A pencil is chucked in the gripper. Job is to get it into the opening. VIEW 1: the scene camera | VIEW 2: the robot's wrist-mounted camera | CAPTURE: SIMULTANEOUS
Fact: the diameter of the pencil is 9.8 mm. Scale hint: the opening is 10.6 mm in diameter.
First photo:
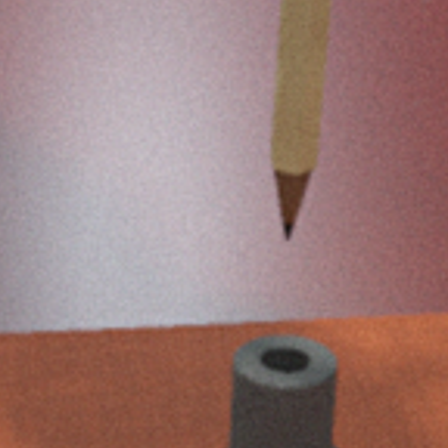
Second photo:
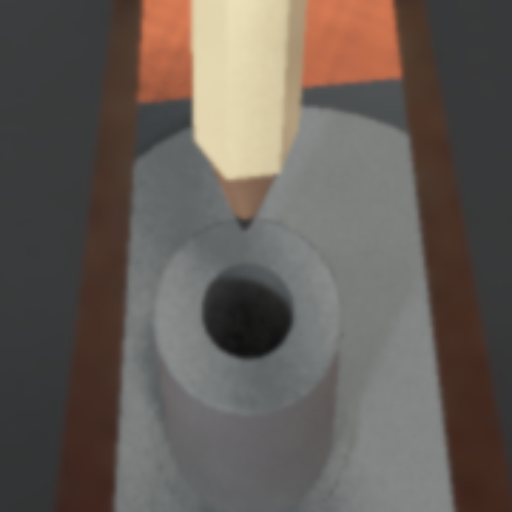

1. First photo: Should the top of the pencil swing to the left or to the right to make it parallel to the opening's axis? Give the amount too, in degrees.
left, 1°

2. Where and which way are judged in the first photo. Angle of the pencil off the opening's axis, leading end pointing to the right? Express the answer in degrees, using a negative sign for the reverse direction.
-1

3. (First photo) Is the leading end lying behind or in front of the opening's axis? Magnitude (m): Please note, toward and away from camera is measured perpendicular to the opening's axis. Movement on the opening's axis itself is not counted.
behind, 0.0017 m

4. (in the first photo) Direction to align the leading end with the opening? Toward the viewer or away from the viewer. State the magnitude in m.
toward, 0.0017 m

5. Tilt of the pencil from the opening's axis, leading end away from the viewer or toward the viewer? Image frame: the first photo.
away

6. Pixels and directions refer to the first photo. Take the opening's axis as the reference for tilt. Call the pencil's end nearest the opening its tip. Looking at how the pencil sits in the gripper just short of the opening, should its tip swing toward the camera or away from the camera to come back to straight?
Its tip should swing 4° toward the camera.
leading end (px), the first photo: [287, 239]
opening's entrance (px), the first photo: [285, 360]
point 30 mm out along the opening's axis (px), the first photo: [293, 231]
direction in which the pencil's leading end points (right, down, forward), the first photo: [-0.06, 0.85, 0.53]
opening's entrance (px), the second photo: [247, 310]
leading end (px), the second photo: [244, 226]
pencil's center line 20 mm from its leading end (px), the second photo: [247, 120]
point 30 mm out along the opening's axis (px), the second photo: [244, 194]
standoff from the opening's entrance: 0.0274 m
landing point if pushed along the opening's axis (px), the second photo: [247, 329]
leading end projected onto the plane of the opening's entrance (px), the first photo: [280, 355]

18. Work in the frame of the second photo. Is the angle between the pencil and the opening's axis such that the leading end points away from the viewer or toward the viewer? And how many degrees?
toward, 3°
